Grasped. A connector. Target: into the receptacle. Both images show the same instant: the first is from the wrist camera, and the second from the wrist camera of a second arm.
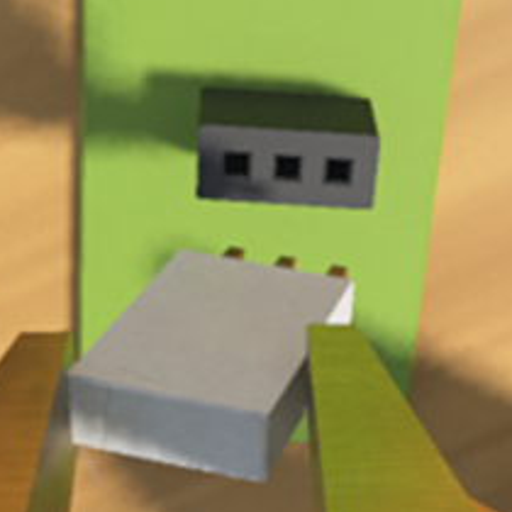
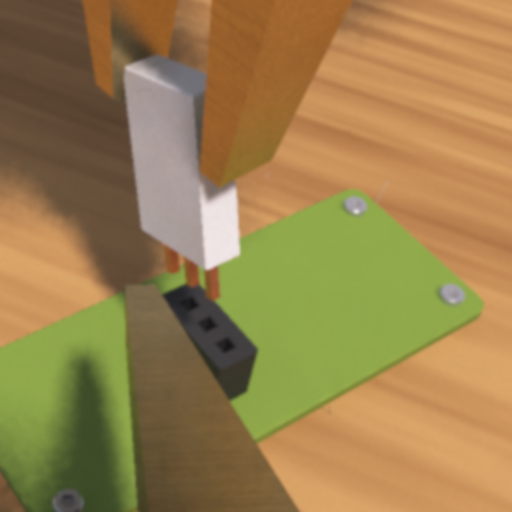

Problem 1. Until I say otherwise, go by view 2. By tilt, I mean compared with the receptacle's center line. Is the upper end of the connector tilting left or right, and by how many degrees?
Left, 12 degrees
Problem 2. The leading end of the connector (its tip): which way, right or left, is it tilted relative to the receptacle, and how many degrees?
Right, 12°
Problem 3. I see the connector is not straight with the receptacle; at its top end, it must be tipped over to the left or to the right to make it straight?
It must be tipped to the right.
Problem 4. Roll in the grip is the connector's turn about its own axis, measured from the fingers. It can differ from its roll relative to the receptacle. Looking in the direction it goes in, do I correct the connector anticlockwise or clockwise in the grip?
anticlockwise
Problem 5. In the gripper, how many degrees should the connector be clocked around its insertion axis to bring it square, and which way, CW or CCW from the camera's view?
5° CCW
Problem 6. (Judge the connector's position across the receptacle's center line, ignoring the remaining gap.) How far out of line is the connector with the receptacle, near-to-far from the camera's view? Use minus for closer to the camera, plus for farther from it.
-3 mm
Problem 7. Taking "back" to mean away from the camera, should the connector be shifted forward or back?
back
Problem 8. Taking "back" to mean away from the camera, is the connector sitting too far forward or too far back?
too far forward
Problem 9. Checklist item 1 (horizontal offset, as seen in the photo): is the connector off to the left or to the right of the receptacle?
Left
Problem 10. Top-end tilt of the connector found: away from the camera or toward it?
The top end is tilted 14° away from the camera.
